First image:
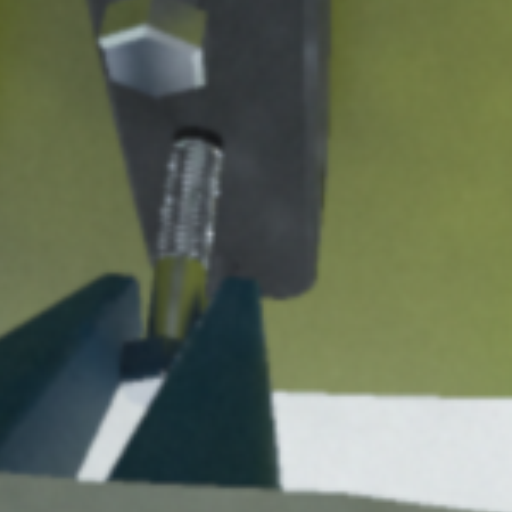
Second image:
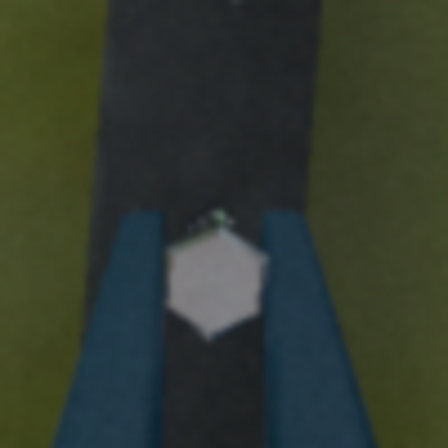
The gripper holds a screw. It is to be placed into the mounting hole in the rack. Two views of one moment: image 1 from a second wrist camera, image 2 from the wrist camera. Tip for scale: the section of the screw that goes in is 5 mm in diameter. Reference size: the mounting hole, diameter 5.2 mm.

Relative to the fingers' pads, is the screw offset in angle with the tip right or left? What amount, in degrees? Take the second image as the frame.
0°
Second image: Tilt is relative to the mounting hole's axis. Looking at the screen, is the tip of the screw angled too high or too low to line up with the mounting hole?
Too high
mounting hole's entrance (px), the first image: [198, 141]
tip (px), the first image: [196, 153]
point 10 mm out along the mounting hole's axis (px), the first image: [182, 230]
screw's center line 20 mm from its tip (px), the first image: [172, 337]
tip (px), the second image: [213, 236]
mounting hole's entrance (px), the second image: [212, 235]
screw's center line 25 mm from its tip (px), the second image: [214, 282]
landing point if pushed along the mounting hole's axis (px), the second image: [212, 235]
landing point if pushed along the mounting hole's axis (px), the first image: [198, 141]
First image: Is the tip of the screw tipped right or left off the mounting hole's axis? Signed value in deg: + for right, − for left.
-2
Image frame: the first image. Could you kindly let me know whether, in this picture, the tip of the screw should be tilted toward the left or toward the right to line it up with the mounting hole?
The tip should be tilted toward the right.
